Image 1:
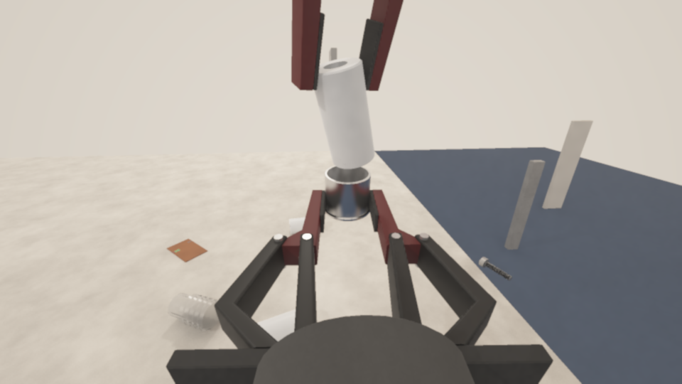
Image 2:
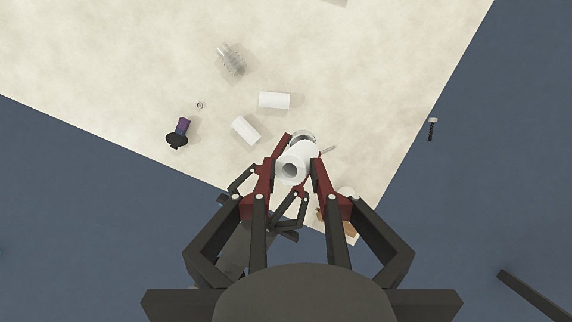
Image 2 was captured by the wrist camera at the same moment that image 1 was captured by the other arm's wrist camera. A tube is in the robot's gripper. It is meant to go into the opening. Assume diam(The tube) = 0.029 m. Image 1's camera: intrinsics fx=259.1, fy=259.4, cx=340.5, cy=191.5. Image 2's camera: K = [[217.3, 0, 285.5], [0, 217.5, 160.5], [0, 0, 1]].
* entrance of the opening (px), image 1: (347, 172)
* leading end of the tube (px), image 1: (353, 156)
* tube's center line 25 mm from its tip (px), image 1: (346, 122)
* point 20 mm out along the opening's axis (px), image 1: (348, 145)
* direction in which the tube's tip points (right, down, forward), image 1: [0.20, 0.77, 0.60]
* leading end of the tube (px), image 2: (305, 152)
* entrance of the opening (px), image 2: (302, 148)
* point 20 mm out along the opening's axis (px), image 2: (302, 152)
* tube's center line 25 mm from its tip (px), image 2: (299, 159)
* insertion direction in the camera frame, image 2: [0.07, -0.28, 0.96]
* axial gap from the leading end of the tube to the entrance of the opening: 12.2 mm
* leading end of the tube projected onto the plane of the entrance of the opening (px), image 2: (305, 149)
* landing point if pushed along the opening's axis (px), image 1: (353, 173)
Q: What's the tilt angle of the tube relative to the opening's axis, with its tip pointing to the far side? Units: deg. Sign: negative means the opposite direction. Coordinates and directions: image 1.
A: 9
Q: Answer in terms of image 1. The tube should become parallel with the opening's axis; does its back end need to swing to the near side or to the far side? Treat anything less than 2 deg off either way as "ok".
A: far side
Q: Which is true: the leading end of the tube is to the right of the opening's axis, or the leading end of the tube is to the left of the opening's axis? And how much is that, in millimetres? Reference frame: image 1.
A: right, 3.7 mm
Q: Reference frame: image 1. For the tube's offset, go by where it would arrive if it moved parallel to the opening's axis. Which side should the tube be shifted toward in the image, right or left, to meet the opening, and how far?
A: Left, 3.7 mm
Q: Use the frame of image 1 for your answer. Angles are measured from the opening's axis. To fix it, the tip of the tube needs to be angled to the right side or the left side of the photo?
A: It needs to be angled to the left side.
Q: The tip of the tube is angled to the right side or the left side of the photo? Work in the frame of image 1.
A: It is angled to the right side.
